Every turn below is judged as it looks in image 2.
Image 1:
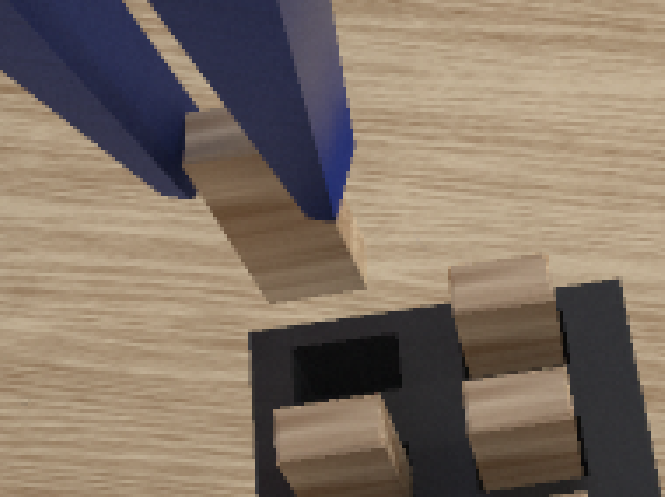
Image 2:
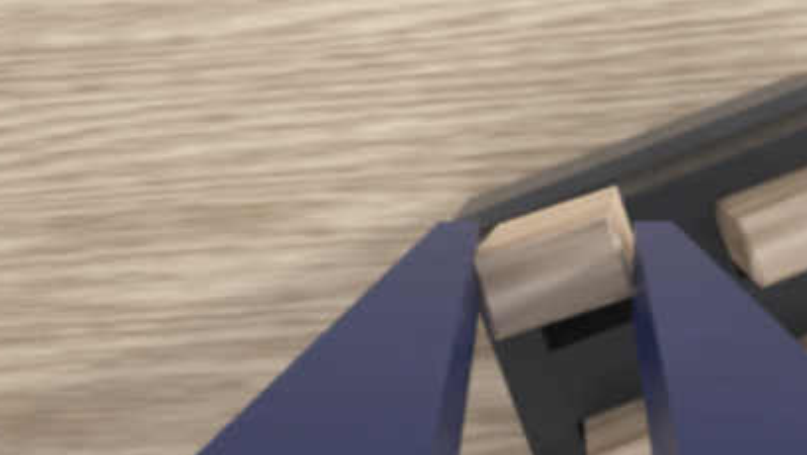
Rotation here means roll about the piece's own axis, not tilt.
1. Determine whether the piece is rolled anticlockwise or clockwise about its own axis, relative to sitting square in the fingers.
anticlockwise

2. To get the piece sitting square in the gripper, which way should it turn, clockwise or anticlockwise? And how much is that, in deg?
clockwise, 19 degrees
